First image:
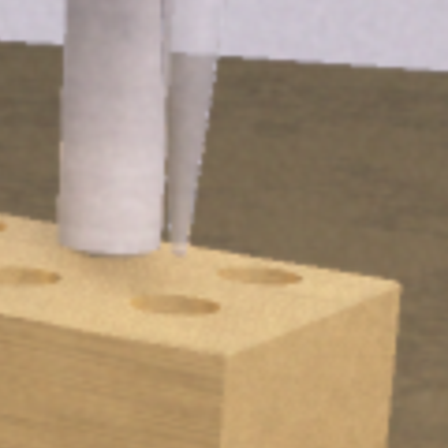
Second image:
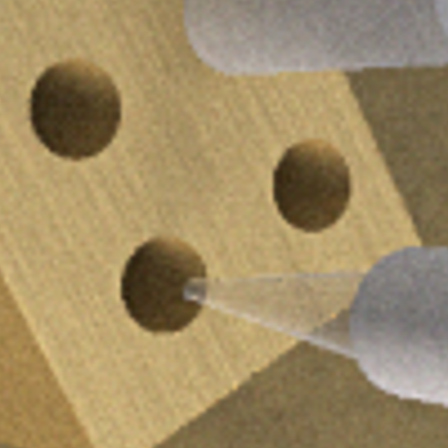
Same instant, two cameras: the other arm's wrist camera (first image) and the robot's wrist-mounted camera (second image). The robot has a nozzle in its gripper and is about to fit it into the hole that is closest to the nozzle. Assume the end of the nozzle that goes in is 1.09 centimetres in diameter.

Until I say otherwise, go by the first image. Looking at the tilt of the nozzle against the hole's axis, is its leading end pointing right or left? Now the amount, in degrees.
0°
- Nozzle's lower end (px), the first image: (178, 253)
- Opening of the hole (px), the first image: (174, 305)
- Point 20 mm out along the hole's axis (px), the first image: (183, 153)
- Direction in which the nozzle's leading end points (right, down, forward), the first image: [-0.07, 0.94, 0.35]
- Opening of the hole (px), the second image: (165, 285)
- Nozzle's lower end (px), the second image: (191, 289)
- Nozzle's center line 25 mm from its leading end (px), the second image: (301, 305)
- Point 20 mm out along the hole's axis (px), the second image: (246, 296)
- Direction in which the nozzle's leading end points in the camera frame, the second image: [-0.55, -0.02, 0.84]
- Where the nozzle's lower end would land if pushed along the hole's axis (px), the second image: (165, 286)
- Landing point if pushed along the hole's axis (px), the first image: (175, 305)
